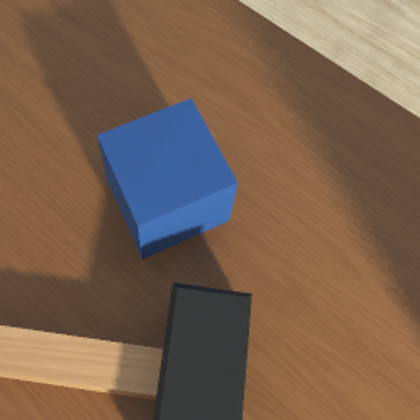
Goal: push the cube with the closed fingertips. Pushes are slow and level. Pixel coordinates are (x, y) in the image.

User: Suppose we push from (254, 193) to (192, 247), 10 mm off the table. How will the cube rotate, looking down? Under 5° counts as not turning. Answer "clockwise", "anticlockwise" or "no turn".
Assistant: clockwise
